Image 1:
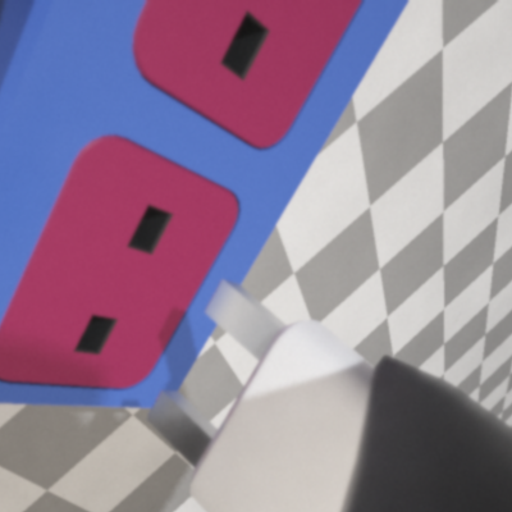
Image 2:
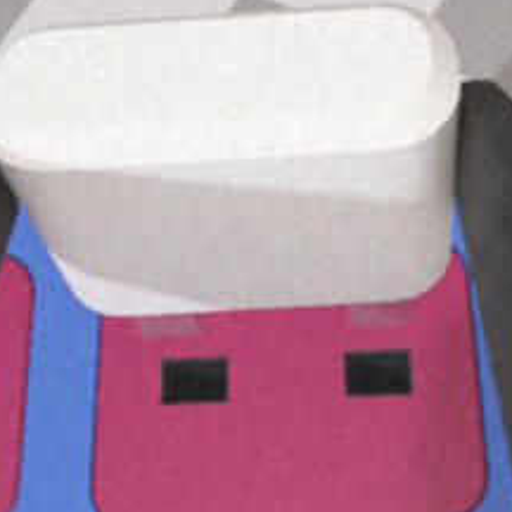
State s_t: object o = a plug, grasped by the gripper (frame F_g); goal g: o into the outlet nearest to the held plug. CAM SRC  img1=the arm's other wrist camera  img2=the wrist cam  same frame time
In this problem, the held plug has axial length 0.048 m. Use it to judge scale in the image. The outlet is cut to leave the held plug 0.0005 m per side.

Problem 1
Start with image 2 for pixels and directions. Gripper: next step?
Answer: It's lined up and straight, so guide it straight in.
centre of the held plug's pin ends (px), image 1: (189, 351)
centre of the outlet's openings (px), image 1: (122, 284)
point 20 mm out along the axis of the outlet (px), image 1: (191, 353)
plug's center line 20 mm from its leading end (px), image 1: (267, 424)
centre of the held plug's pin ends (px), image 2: (275, 314)
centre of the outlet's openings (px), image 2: (286, 376)
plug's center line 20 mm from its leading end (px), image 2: (254, 232)
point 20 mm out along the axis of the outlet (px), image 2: (274, 313)
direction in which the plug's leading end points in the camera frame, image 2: [0.08, 0.48, 0.87]
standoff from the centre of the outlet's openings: 19.4 mm
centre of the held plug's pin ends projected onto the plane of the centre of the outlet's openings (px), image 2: (286, 375)
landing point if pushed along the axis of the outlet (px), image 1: (122, 285)

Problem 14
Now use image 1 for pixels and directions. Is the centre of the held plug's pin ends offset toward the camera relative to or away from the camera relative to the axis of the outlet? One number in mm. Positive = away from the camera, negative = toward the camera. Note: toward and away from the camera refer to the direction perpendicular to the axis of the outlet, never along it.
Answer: +0.1
